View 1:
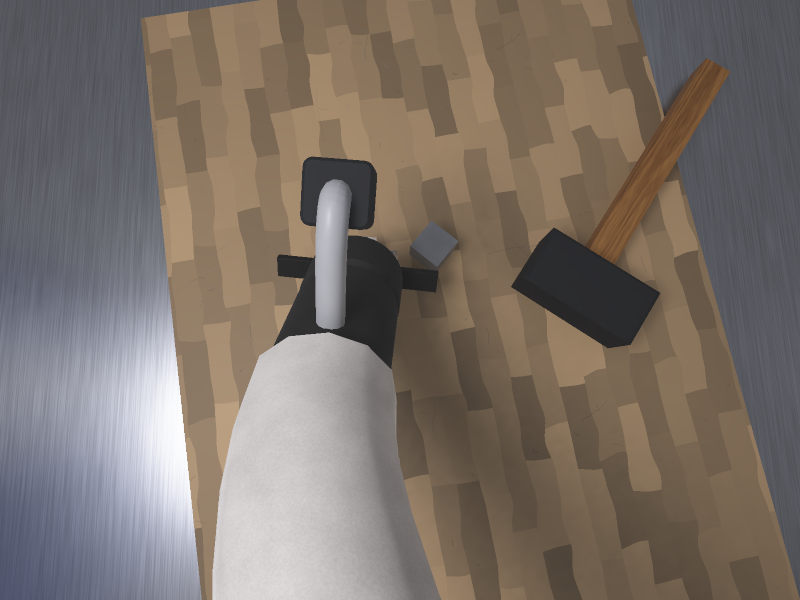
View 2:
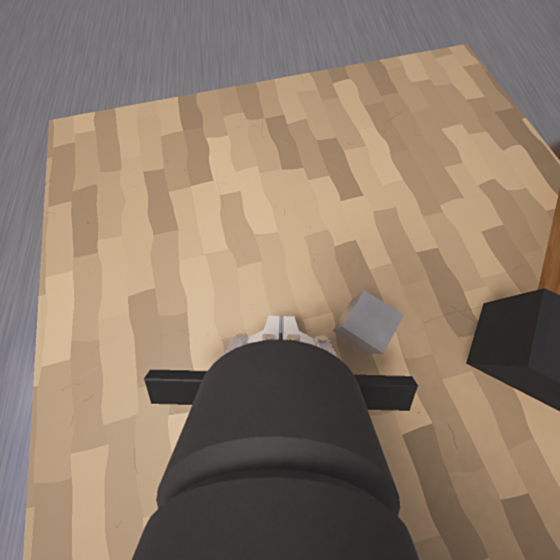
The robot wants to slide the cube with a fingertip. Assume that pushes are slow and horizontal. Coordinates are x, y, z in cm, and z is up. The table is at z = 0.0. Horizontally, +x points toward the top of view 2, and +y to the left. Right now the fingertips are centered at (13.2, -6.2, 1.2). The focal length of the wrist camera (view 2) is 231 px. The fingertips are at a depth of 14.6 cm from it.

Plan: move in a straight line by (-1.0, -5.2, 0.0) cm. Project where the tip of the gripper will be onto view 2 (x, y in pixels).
(365, 340)

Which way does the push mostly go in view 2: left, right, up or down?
right

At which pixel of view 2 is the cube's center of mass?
(365, 323)

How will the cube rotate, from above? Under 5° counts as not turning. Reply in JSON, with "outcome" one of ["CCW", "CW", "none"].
{"outcome": "CCW"}

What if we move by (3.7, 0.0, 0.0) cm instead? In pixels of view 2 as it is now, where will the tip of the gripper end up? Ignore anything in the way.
(281, 268)
